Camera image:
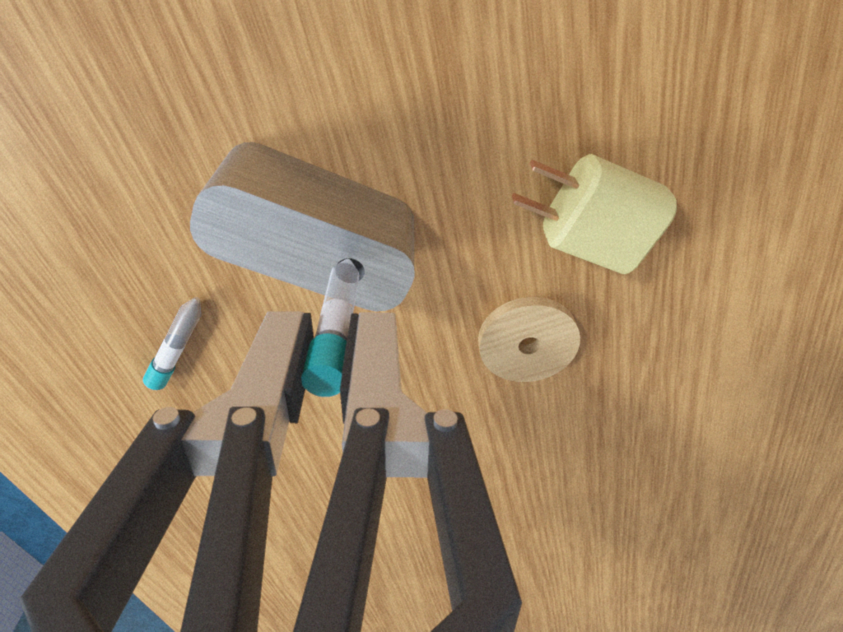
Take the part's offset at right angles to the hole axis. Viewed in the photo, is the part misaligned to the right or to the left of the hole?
Left

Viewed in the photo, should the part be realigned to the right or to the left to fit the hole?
Right

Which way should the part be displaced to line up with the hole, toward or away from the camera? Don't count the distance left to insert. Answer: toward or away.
away

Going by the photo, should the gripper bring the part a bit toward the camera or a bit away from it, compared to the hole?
A bit away from the camera, 4.7 mm.

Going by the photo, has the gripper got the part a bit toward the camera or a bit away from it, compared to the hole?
A bit toward the camera, 4.7 mm.
